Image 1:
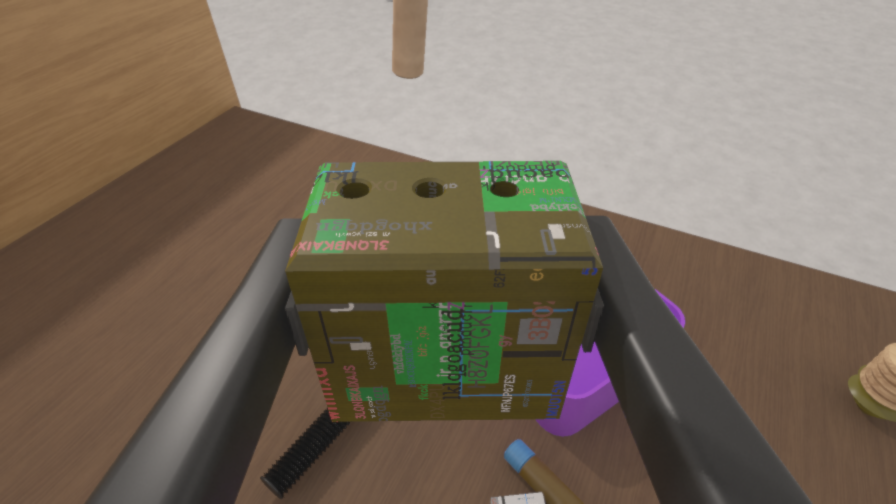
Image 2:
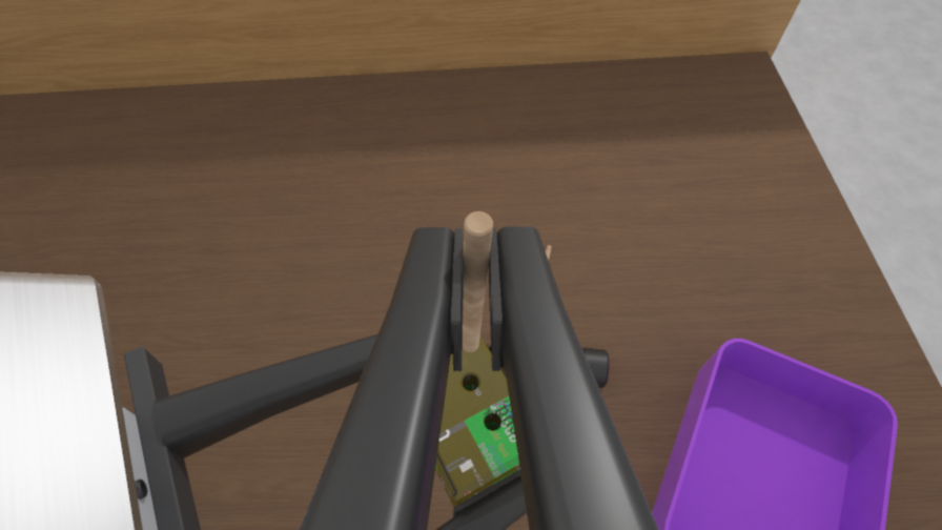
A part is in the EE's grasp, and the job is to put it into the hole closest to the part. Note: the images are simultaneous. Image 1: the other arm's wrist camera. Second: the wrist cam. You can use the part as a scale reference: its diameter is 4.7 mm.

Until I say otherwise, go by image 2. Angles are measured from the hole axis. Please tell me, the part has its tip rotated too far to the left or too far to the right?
Too far to the left.
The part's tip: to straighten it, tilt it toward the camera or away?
Toward, by 5°.
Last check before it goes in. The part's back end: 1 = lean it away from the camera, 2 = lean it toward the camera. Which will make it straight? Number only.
1
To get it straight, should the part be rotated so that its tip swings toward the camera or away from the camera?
Toward the camera
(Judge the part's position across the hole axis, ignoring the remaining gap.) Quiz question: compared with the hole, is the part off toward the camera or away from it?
Away from it
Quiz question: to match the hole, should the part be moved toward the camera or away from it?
Toward it
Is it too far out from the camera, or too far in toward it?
Too far out from the camera, 3.2 mm.
